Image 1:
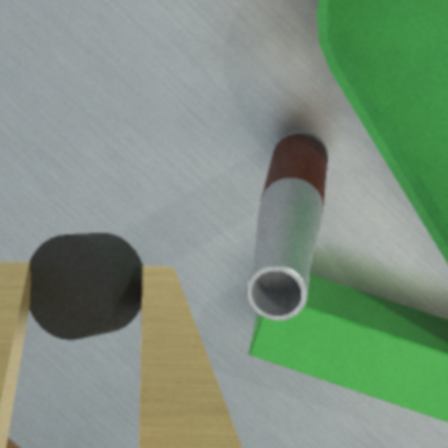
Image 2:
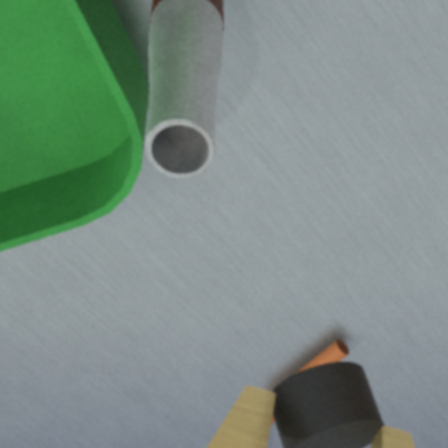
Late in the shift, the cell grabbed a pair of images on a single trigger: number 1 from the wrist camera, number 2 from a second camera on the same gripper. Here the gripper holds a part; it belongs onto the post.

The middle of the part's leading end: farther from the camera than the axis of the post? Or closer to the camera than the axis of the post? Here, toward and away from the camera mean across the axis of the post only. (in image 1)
closer

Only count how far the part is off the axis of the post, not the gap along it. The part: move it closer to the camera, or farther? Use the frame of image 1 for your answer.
Farther

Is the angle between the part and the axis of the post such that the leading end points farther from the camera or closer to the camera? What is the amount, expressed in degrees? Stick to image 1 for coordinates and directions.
farther, 13 deg

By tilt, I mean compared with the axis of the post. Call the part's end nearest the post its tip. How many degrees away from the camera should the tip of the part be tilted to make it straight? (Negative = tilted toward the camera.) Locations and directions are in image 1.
-13°

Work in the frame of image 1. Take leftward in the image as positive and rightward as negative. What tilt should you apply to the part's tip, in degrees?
23°

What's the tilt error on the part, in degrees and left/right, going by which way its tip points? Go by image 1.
23° right
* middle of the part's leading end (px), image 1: [103, 282]
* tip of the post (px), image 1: [276, 293]
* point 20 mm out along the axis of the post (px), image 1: [269, 335]
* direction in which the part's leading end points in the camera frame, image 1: [0.48, 0.03, 0.88]
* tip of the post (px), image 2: [180, 149]
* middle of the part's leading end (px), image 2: [316, 384]
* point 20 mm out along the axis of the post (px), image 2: [177, 208]
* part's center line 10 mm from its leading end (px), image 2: [333, 434]
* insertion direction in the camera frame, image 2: [-0.12, -0.64, 0.75]
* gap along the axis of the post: 40.6 mm
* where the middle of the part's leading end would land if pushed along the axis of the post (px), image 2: [302, 251]
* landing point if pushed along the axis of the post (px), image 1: [145, 205]

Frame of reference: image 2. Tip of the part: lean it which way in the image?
Right

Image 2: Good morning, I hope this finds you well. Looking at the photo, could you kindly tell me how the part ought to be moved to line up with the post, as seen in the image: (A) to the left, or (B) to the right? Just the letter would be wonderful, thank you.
A

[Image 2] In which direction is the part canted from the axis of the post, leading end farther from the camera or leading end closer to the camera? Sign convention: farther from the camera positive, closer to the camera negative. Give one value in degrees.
-23

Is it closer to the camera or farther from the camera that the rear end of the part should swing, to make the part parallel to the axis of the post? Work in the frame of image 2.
closer
